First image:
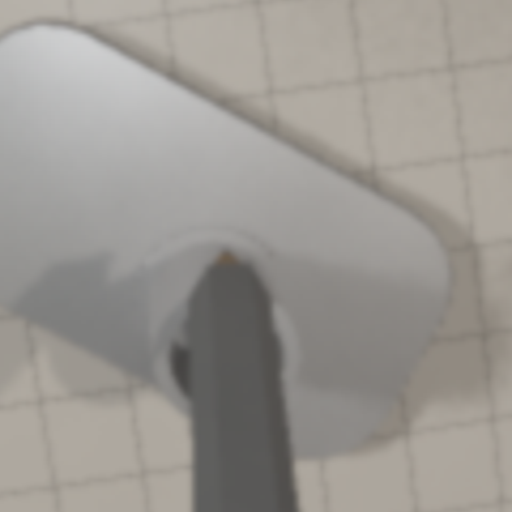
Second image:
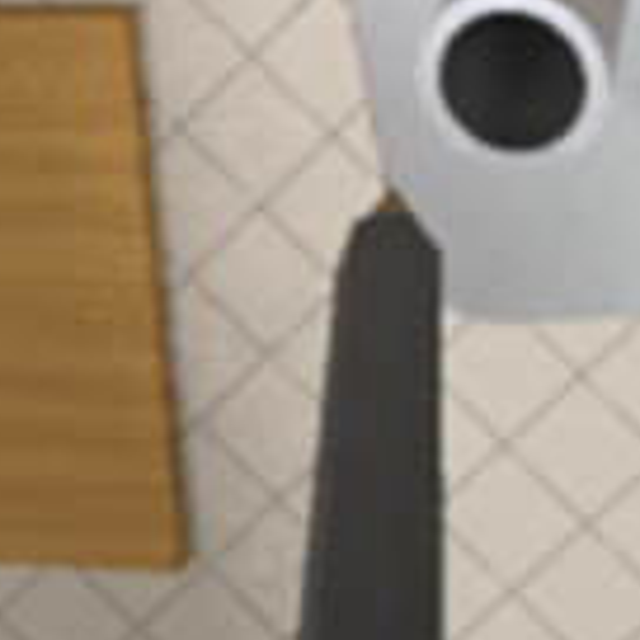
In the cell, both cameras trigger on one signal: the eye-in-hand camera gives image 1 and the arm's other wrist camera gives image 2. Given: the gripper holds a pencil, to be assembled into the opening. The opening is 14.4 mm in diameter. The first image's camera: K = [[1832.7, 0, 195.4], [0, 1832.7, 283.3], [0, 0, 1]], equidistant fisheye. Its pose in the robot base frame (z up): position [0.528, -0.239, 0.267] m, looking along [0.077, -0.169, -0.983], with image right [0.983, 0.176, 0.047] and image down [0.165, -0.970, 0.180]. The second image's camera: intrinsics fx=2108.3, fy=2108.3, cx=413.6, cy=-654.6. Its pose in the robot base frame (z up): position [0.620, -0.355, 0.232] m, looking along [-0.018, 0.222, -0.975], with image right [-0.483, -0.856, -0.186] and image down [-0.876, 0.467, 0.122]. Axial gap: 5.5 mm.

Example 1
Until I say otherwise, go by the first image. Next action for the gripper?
Swing the pencil's tail end 11 degrees toward the top of the picture, pivoting on its leading end. Shift the pencil 14.0 mm toward the bottom of the picture. Then slide it straight in.
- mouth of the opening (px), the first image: (226, 357)
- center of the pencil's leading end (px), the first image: (226, 254)
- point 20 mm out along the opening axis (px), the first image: (238, 396)
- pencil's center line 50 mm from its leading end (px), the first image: (240, 441)
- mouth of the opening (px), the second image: (512, 81)
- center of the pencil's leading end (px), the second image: (392, 193)
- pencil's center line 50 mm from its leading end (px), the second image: (376, 497)
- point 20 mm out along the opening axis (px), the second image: (479, 189)
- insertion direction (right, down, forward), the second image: [0.19, -0.12, 0.97]
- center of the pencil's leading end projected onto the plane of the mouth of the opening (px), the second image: (403, 163)
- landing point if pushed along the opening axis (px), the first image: (223, 246)
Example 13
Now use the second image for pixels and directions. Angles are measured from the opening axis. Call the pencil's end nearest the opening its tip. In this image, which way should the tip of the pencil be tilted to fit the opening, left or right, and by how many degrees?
Right, 8 degrees
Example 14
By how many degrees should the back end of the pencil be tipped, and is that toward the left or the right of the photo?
8°, toward the left.
